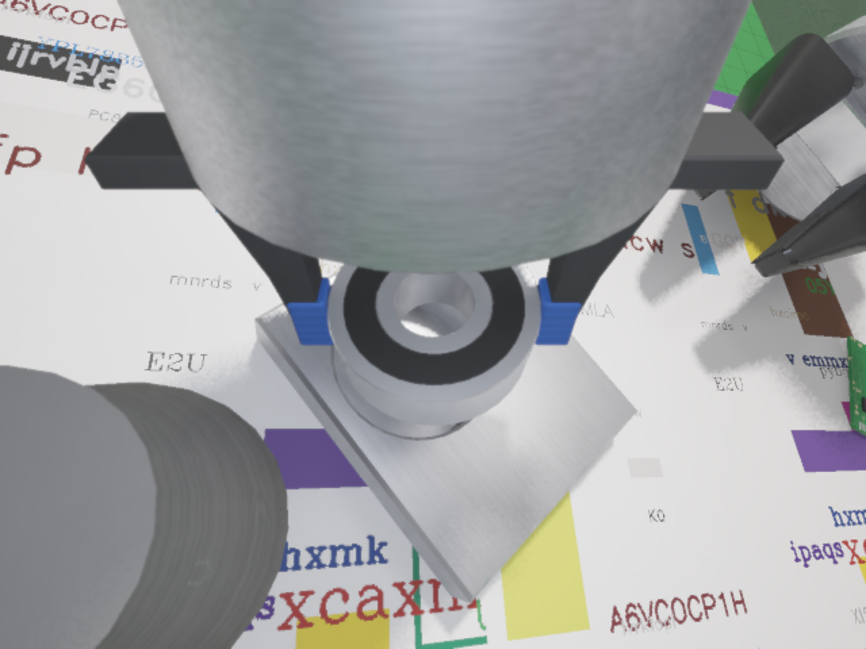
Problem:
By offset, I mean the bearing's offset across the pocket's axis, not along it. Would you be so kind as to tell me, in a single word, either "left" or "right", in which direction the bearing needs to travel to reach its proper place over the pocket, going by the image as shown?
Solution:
right
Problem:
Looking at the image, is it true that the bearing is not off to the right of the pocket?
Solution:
Yes
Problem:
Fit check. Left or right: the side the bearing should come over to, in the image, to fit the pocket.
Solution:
Right
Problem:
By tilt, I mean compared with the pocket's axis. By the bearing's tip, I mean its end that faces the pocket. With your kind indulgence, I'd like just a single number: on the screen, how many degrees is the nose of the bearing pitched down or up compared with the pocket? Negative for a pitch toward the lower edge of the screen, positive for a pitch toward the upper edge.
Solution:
-6°
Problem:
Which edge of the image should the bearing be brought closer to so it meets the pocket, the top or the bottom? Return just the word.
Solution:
top
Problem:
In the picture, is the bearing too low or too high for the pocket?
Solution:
It's too low in the picture.
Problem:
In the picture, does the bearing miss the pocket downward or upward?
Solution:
It misses downward in the picture.
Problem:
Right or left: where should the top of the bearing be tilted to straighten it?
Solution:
right
